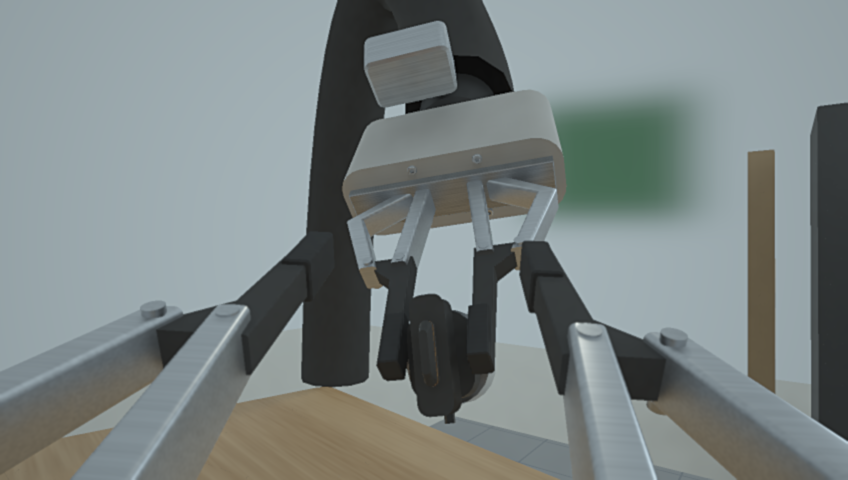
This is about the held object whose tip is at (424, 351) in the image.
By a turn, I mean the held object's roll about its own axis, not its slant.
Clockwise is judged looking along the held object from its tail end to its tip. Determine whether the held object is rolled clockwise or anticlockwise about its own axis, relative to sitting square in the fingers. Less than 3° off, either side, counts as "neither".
neither
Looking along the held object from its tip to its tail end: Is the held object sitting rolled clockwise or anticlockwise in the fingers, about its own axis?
anticlockwise
